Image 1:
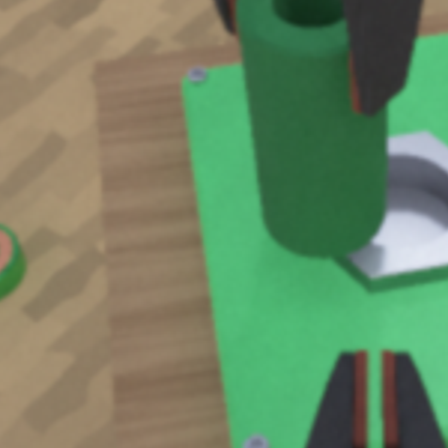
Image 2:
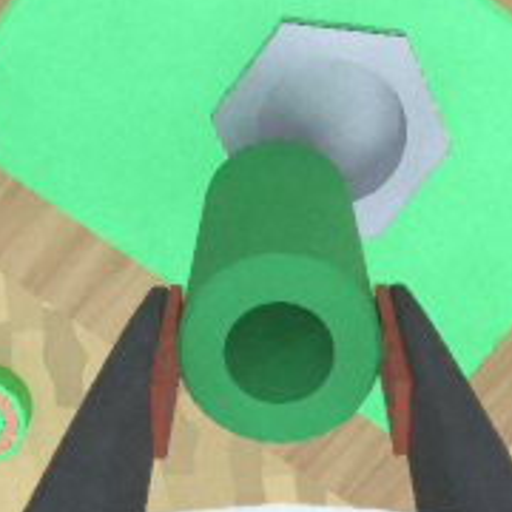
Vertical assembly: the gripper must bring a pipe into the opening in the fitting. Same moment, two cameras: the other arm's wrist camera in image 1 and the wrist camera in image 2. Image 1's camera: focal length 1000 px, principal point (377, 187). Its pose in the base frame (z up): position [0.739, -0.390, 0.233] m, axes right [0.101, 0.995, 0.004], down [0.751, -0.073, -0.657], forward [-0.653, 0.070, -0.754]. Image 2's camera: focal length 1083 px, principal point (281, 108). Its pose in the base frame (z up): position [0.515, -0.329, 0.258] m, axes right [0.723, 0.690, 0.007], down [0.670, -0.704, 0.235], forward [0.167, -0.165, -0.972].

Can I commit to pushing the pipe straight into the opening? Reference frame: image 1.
No. Shift the pipe 20.3 mm right and 5.2 mm away from the camera. Then guide it straight in.

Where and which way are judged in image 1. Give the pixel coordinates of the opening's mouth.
(400, 198)

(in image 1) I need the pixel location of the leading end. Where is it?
(324, 209)

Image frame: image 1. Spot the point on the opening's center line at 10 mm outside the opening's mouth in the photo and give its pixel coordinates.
(401, 174)

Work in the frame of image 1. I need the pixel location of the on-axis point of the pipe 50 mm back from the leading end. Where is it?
(316, 67)

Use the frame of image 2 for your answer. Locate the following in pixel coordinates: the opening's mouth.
(331, 133)

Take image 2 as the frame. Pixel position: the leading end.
(277, 211)

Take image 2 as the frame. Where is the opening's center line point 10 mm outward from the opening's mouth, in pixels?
(334, 145)

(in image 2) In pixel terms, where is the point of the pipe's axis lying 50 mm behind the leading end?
(278, 305)

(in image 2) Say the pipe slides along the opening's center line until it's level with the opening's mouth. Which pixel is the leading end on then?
(277, 208)

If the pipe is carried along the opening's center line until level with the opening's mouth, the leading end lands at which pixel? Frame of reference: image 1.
(324, 214)

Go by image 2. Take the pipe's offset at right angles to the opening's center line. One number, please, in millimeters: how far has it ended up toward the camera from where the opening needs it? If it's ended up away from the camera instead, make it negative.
-16.1 mm
